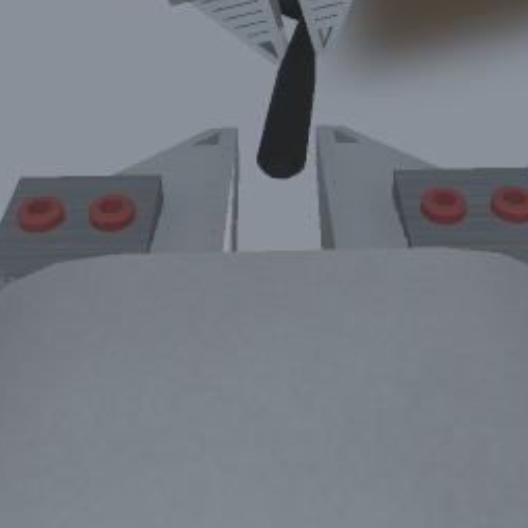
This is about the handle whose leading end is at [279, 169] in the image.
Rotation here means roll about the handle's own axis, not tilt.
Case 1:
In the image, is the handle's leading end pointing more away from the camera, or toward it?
Toward

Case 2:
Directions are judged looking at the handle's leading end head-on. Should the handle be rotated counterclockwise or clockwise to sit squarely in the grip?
Counterclockwise

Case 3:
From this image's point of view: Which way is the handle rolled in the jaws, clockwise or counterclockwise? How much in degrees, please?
Clockwise, 18 degrees
